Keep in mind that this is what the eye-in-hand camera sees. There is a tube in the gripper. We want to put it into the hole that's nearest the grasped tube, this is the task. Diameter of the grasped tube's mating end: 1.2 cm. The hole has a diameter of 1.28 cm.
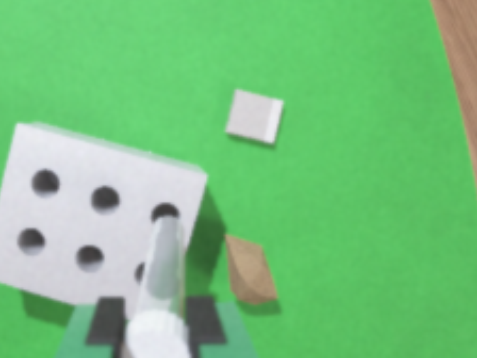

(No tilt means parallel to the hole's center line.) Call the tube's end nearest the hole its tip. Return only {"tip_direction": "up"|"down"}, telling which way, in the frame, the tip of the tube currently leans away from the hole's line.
{"tip_direction": "up"}

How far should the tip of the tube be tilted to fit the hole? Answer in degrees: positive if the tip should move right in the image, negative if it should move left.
-3°
